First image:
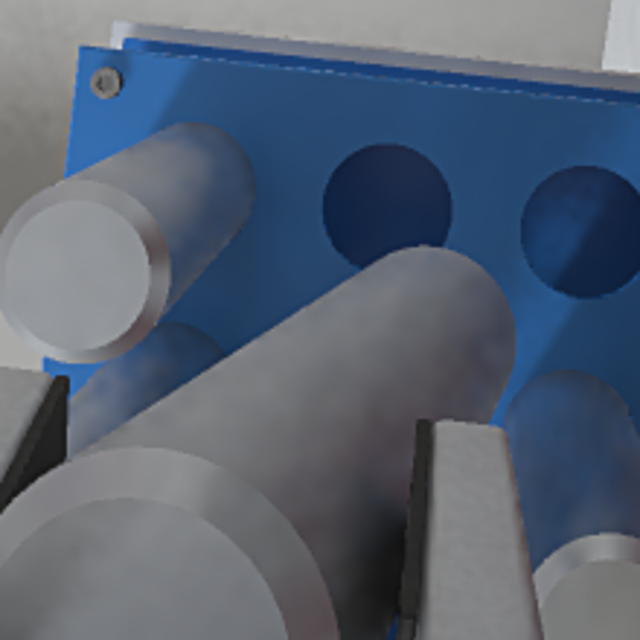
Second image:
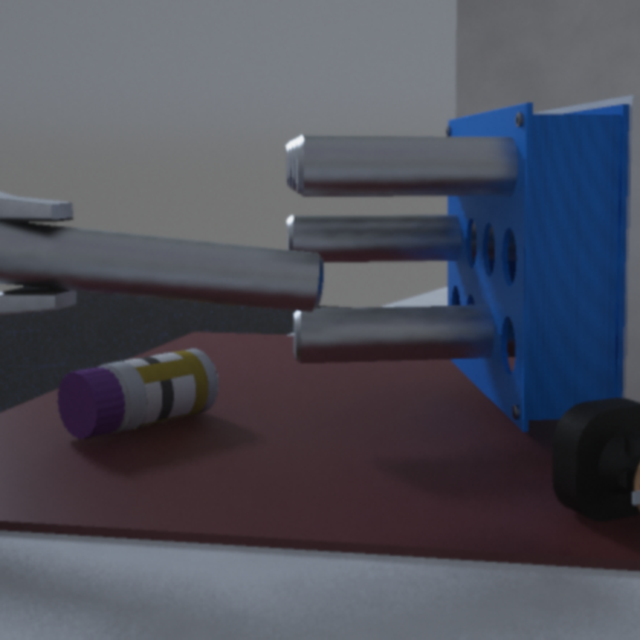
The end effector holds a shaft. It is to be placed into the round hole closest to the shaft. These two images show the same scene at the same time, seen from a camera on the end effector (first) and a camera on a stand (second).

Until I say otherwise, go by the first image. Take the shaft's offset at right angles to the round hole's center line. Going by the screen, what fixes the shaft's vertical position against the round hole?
Bring it higher

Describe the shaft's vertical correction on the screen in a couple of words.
Move it up

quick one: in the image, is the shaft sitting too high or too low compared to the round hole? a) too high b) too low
b

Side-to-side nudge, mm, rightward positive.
-8 mm

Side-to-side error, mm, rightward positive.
8 mm

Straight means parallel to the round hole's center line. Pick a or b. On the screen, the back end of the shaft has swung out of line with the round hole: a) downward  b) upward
b

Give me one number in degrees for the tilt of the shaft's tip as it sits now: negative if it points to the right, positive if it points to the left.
-7°

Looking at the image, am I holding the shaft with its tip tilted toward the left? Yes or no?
No

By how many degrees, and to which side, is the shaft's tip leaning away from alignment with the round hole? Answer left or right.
7 degrees, right
